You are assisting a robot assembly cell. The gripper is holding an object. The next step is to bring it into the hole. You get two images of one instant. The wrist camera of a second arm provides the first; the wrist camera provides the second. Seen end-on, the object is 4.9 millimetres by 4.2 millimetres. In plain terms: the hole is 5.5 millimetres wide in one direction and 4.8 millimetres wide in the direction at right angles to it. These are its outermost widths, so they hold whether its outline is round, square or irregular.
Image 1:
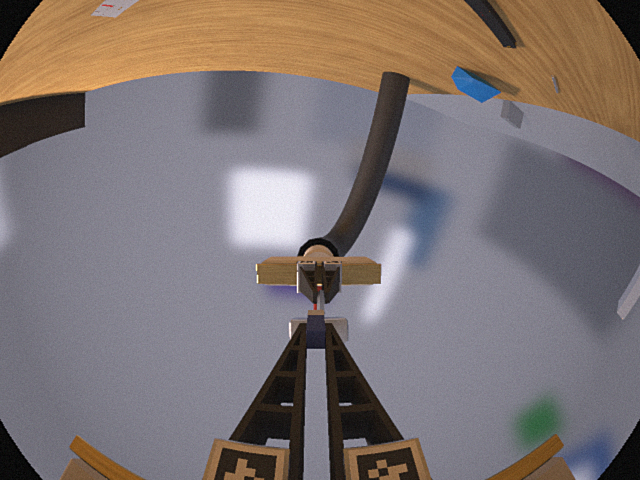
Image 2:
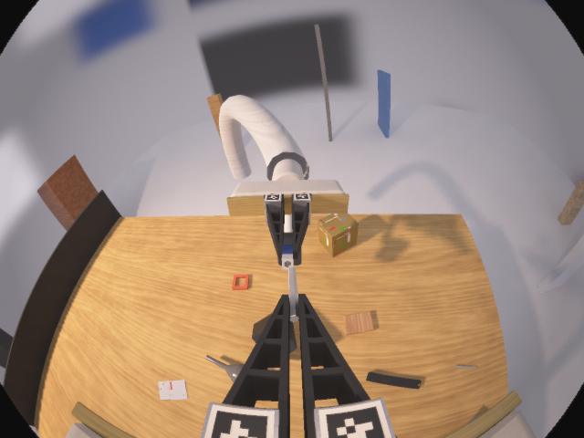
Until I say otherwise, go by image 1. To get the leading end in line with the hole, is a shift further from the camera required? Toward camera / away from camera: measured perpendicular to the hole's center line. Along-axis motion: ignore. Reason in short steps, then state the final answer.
Leading end at [321, 313], hole at [315, 317]
Gap along the axis ≈ 11.2 mm
Pushed straight in, it lands at [321, 321]
Its miss has a component of 3.9 px further from the camera
Scale that way ≈ 1.82 px/mm
Offset = 3.9 / 1.82 = 2.1 mm
Answer: no
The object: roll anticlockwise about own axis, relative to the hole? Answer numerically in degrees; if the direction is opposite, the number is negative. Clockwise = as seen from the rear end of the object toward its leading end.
-14
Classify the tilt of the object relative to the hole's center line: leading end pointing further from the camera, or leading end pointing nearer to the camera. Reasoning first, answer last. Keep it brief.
Leading end at [321, 313]
30 mm back along its center line: [320, 298]
If it were straight, that would be at [320, 297]
The difference has a component of 1.1 px further from the camera
At about 1.41 px/mm, that's 1.1 / 1.41 = 0.8 mm
Its rear end leans asin(0.8 / 30) = 2° that way, so its leading end points nearer to the camera
Answer: nearer
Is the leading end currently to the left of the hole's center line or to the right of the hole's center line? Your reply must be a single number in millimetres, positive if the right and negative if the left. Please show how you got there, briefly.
Leading end at [321, 313], hole at [315, 317]
Gap along the axis ≈ 11.2 mm
Pushed straight in, it lands at [321, 321]
Its miss has a component of 5.7 px to the right
Scale that way ≈ 2.02 px/mm
Offset = 5.7 / 2.02 = 2.8 mm
Answer: 2.8
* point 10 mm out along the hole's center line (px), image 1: [315, 310]
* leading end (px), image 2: [291, 269]
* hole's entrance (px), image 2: [287, 264]
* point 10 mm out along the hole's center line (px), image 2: [287, 271]
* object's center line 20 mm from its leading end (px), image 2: [292, 287]
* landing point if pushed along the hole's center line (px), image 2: [291, 261]
